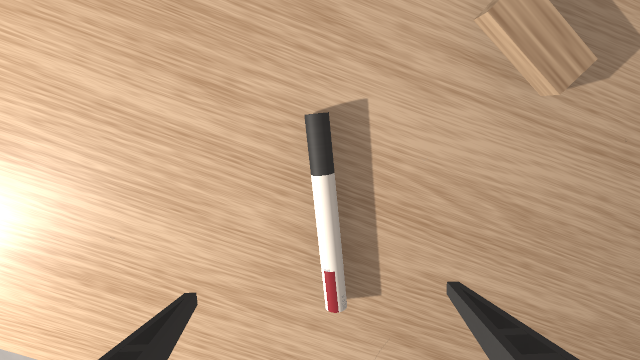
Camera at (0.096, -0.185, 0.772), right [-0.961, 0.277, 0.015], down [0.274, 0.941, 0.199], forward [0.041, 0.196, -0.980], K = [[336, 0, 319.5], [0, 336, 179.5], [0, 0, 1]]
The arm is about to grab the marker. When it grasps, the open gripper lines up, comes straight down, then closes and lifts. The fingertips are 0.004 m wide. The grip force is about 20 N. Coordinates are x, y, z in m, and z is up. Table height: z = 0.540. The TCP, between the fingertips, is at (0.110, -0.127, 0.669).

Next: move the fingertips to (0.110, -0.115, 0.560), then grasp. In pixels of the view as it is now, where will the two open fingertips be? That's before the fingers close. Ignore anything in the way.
(260, 224) and (387, 219)

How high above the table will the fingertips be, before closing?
0.020 m

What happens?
The fingers miss it, and close on air.

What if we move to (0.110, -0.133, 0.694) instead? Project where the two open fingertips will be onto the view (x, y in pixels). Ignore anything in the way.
(156, 334) and (480, 320)

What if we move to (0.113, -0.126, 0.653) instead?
(206, 280) and (425, 271)

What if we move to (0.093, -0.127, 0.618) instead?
(267, 231) and (440, 224)

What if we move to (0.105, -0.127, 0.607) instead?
(247, 230) and (410, 223)

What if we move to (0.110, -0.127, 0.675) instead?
(189, 309) and (454, 298)

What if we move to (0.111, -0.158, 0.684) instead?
(136, 230) and (442, 217)
